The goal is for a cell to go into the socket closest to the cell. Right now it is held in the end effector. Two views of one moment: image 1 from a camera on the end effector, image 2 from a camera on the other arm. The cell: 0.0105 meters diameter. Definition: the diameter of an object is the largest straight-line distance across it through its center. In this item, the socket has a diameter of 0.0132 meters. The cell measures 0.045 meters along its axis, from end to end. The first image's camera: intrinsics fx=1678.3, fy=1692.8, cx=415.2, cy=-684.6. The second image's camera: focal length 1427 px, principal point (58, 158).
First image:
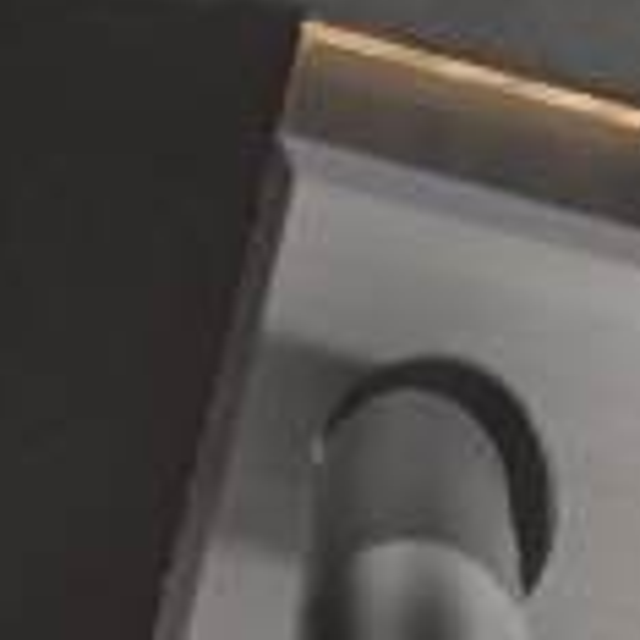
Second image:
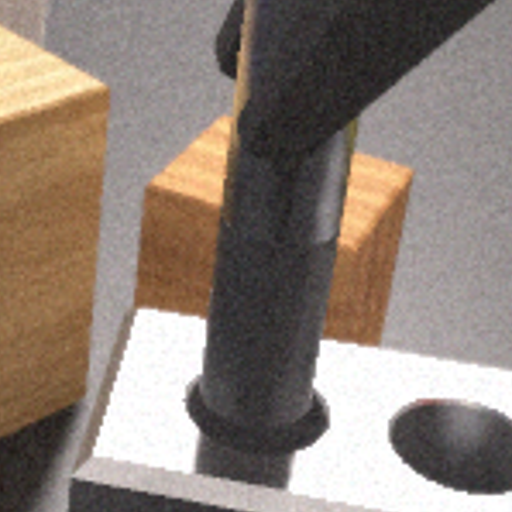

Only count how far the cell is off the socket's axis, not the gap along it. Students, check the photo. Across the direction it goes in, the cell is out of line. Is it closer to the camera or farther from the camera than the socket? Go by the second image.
Closer
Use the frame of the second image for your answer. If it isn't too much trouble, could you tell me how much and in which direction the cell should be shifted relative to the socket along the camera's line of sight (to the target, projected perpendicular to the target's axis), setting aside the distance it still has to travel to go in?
1 mm away from the camera
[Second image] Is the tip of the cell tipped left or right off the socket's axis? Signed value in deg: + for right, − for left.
0
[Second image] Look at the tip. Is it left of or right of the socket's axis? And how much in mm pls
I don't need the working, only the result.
0 mm
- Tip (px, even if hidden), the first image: (409, 498)
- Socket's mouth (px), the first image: (430, 497)
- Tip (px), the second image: (254, 395)
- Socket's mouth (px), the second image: (257, 406)
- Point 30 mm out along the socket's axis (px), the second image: (299, 125)
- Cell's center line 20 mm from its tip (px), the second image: (281, 211)
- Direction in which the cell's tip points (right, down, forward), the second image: [-0.05, 0.88, 0.47]
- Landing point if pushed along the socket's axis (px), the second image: (251, 413)
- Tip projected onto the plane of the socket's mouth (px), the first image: (409, 483)
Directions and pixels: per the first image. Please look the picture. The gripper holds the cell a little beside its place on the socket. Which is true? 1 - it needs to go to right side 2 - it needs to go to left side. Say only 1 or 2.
1
